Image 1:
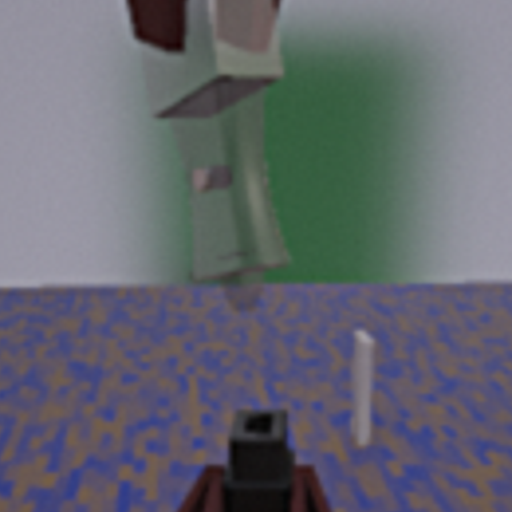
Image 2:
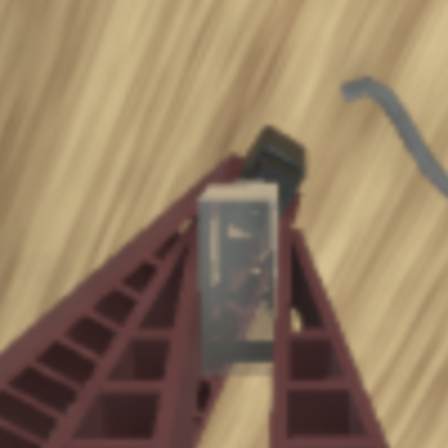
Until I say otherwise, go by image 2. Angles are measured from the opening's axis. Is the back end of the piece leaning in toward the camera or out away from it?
toward

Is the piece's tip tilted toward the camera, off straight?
No.

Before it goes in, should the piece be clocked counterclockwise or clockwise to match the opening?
clockwise

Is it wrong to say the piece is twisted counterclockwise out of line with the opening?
No

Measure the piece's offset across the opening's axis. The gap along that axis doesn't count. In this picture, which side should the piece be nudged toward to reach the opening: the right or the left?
It should be nudged toward the right.

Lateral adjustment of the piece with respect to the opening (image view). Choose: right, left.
Right
